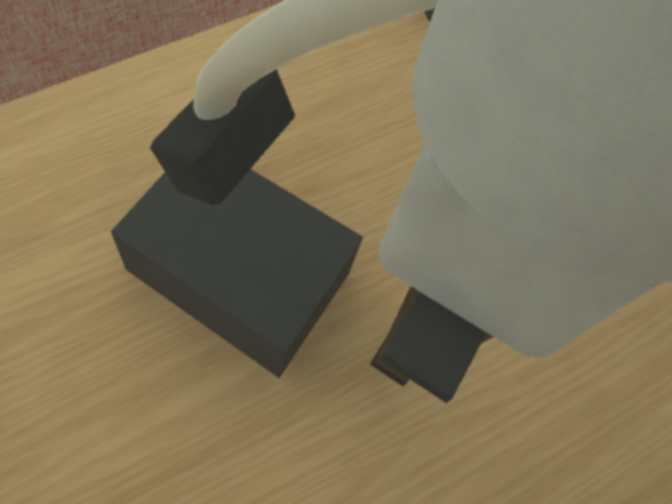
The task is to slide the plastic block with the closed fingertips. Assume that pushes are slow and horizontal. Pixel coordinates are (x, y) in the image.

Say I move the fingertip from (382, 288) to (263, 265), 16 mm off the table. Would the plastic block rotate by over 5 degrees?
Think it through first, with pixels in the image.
In the image, it goes mostly left.
The center of mass is at (236, 254). Projected to the push's height, it's at (237, 259).
The push's line passes through the center of mass.
Pushing left, through the center of mass, slides it with almost no turn.
Answer: No.
